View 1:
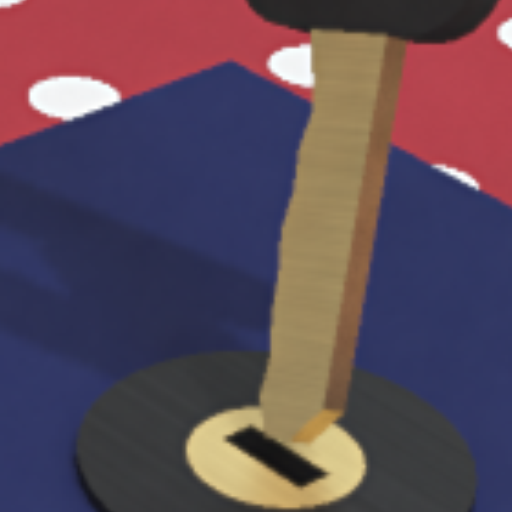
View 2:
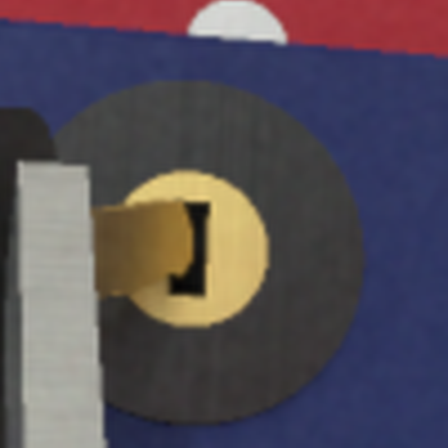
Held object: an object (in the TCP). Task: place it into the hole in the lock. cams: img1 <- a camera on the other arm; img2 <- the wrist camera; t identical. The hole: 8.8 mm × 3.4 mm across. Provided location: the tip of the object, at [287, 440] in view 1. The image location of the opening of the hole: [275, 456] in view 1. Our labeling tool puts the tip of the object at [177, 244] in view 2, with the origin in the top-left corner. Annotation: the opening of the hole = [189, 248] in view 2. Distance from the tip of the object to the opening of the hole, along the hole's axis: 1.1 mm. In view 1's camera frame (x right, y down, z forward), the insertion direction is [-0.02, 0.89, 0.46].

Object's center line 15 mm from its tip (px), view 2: [120, 256]
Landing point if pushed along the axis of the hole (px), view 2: [175, 247]
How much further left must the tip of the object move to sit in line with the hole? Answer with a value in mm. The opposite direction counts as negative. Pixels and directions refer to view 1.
1
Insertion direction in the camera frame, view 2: [-0.04, 0.21, 0.98]
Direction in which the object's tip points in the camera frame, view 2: [0.43, -0.08, 0.90]
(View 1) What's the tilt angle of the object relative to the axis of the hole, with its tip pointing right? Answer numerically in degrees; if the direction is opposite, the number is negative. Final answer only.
-4
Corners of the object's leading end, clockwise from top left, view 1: [264, 436], [286, 439], [310, 444], [288, 441]
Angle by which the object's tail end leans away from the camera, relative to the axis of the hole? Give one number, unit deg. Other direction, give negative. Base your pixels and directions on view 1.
32
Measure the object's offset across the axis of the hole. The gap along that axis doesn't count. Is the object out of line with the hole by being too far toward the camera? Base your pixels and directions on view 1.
No
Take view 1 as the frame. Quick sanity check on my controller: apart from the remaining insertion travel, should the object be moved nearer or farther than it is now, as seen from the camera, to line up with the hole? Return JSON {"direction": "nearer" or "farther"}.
{"direction": "nearer"}
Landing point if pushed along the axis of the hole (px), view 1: [286, 451]
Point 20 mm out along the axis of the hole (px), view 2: [230, 193]
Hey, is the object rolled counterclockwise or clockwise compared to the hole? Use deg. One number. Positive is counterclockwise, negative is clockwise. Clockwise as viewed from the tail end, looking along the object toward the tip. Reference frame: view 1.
1
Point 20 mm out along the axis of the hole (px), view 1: [297, 240]
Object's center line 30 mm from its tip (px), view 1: [350, 72]
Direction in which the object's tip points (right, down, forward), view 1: [-0.18, 0.98, -0.06]
